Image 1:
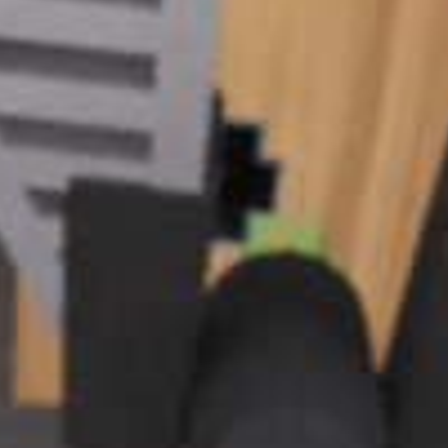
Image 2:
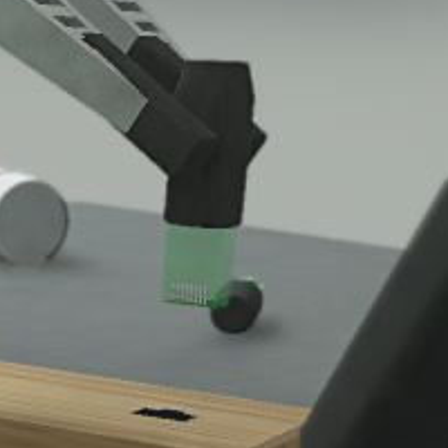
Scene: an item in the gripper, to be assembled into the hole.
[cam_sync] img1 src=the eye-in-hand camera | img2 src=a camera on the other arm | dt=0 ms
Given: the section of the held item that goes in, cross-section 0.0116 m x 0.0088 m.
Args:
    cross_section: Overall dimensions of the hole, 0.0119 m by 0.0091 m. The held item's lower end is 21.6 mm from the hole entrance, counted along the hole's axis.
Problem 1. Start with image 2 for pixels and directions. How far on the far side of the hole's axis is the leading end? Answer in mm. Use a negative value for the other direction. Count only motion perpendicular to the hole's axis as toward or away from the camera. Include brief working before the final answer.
Image 2: leading end at (194, 303), hole at (164, 415)
Image 1: leading end at (278, 278), hole at (221, 182)
Let g be the gap along the axis, d the offset away from image 2's camera, and s the offset to the right in image 2
s ≈ 3.9 mm
In image 2 it looks 22.0 mm out along the axis: 0.98 g + 0.21 d = 22.0
In image 1 it looks 5.1 mm across the axis (right is positive): 0.95 d + 0.31 s = 5.1
Solving: g = 21.6 mm, d = 4.1 mm
So: 4.1
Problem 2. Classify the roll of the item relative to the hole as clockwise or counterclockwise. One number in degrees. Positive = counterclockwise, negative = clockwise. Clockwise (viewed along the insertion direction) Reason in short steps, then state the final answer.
Across its leading end, its midline runs from (168, 299) to (221, 306)
Matched to the hole, that would run from (168, 299) to (221, 306)
So it's rolled about 0°
So: 0
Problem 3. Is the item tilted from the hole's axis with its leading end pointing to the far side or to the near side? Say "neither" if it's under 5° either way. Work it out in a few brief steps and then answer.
If it were straight, the item would be seen about 82° from end-on
It's seen about 81° from end-on
Its rear end leans 82 - 81 = 1° to the near side, so its leading end points to the far side
So: neither
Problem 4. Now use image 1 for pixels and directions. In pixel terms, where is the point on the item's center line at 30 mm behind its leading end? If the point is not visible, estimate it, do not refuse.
(285, 406)
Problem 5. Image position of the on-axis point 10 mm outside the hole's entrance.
(221, 212)
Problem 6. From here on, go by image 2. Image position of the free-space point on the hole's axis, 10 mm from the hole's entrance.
(169, 364)
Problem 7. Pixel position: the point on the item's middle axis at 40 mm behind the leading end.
(215, 84)
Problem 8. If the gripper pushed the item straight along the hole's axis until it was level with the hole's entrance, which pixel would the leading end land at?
(184, 412)
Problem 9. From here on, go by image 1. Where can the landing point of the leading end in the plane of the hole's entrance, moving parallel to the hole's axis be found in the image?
(272, 208)
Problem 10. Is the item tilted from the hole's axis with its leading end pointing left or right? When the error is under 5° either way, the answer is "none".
none
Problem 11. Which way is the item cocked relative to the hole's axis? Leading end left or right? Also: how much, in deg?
right, 1°
